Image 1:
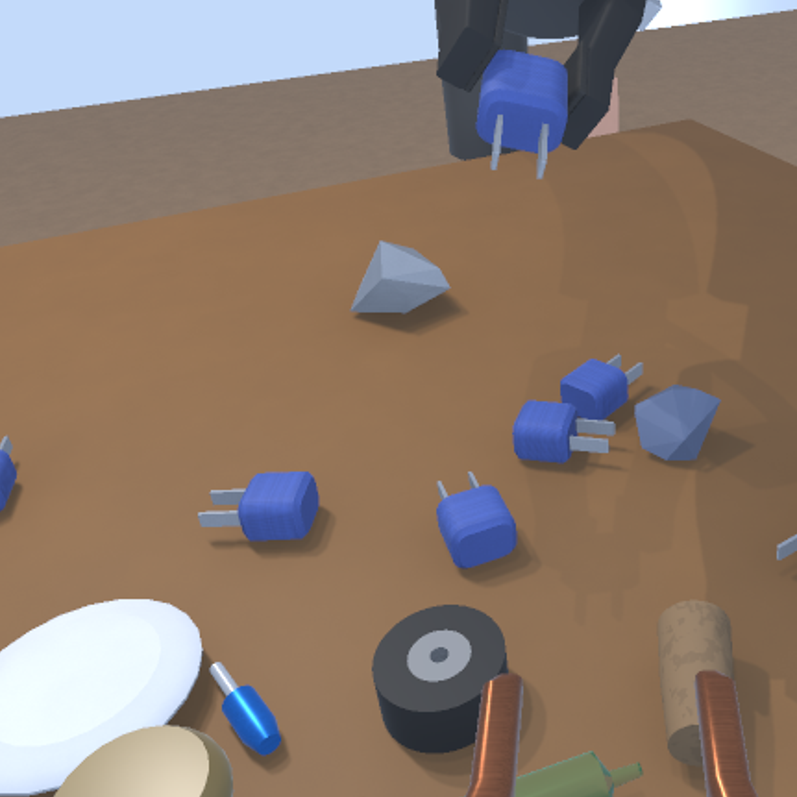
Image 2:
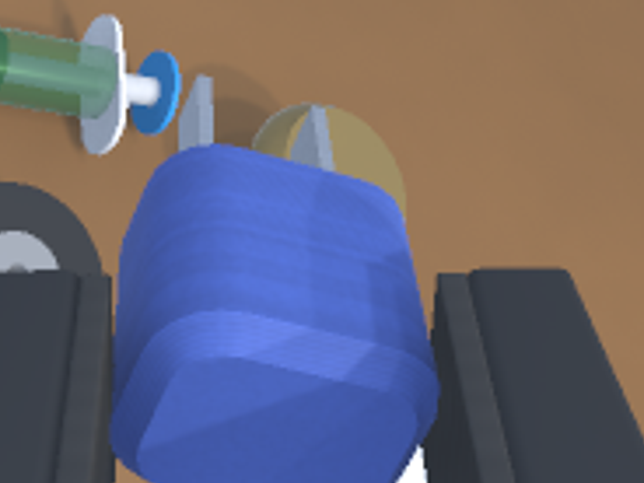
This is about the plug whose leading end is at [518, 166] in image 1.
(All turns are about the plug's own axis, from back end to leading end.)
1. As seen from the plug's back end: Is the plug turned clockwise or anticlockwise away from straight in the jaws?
Clockwise
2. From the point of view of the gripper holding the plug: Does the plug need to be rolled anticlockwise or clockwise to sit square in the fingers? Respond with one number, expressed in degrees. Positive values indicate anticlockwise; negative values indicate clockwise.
+19
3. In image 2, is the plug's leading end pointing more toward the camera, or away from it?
Away
